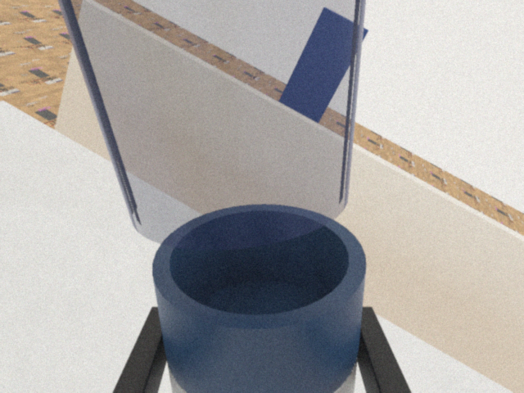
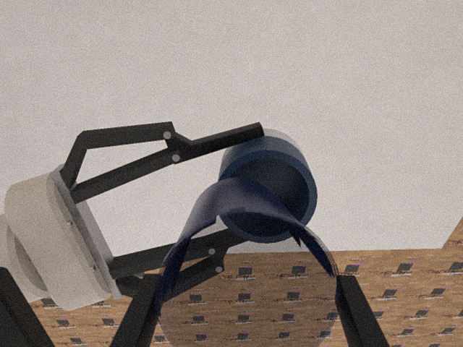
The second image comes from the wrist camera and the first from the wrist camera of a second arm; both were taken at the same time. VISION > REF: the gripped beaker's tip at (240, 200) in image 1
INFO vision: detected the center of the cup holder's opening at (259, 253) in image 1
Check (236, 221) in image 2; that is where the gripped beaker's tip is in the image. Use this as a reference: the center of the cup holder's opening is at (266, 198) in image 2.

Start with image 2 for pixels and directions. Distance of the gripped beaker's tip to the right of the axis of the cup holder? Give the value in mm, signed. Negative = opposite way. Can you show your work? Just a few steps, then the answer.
Tip at (236, 221), cup holder at (266, 198)
Gap along the axis ≈ 25.6 mm
Pushed straight in, it lands at (237, 200)
Its miss has a component of 28.4 px to the left
Scale that way ≈ 1.73 px/mm
Offset = 28.4 / 1.73 = 16.4 mm
Final answer: -16.4
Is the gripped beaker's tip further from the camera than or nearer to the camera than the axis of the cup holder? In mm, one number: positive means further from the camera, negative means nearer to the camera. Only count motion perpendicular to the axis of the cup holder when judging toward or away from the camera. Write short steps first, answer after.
Image 2: tip at (236, 221), cup holder at (266, 198)
Image 1: tip at (240, 200), cup holder at (259, 253)
Let g be the gap along the axis, d the offset away from image 2's camera, and s the offset to the right in image 2
s ≈ -16.5 mm
In image 2 it looks 10.2 mm out along the axis: 0.41 g + 0.91 d + 0.08 s = 10.2
In image 1 it looks 12.1 mm out along the axis: 0.82 g - 0.16 d + 0.54 s = 12.1
Solving: g = 25.8 mm, d = 1.0 mm
Final answer: 1.0
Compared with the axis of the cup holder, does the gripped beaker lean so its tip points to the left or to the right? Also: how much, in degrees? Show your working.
Tip at (236, 221)
50 mm back along its center line: (243, 268)
If it were straight, that would be at (233, 278)
The difference has a component of 11.2 px to the right
At about 2.48 px/mm, that's 11.2 / 2.48 = 4.5 mm
Its rear end leans asin(4.5 / 50) = 5° that way, so its tip points to the left
Final answer: Left, 5°
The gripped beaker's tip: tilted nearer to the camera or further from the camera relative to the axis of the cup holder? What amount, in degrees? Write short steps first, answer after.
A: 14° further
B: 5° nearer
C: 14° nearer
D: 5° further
Tip at (236, 221)
50 mm back along its center line: (243, 268)
If it were straight, that would be at (233, 278)
The difference has a component of 9.5 px nearer to the camera
At about 2.1 px/mm, that's 9.5 / 2.1 = 4.5 mm
Its rear end leans asin(4.5 / 50) = 5° that way, so its tip points further from the camera
Final answer: D
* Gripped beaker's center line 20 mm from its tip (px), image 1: (230, 111)
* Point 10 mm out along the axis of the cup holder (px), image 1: (258, 223)
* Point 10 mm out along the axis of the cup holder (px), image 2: (266, 206)
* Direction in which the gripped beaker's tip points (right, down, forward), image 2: [-0.05, -0.26, 0.96]
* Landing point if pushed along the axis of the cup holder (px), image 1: (245, 290)
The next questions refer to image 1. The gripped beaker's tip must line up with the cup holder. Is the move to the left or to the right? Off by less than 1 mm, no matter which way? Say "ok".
Right
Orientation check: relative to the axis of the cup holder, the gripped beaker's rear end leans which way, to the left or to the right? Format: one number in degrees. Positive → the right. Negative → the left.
-3
